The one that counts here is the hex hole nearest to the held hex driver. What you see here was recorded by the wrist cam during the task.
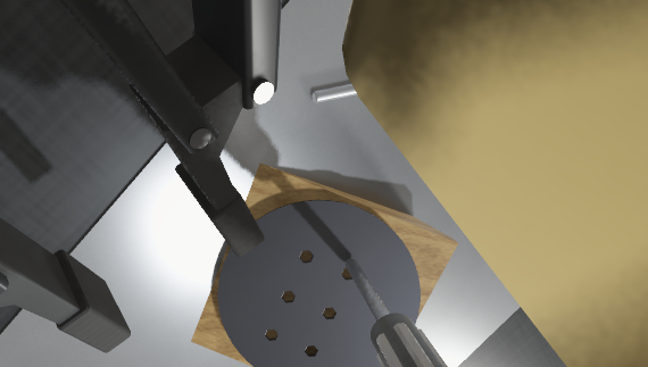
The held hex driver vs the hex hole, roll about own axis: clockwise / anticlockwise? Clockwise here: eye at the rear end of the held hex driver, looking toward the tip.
Anticlockwise
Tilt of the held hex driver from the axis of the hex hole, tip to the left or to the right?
Left
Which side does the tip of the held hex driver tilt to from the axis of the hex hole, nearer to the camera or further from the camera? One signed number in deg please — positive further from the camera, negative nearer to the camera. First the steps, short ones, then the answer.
If it were straight, the held hex driver would be seen about 17° from end-on
It's seen about 27° from end-on
Its rear end leans 27 - 17 = 10° further from the camera, so its tip points nearer to the camera
Answer: -10
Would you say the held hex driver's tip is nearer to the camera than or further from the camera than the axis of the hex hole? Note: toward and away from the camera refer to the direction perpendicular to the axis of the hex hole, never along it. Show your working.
Tip at [350, 262], hex hole at [348, 273]
Gap along the axis ≈ 2.6 mm
Pushed straight in, it lands at [350, 261]
Its miss has a component of 11.7 px nearer to the camera
Scale that way ≈ 2.35 px/mm
Offset = 11.7 / 2.35 = 5.0 mm
Answer: Nearer
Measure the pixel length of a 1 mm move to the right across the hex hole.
2.5
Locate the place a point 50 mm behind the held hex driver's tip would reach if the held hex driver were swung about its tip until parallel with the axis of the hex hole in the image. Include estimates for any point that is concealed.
[365, 308]
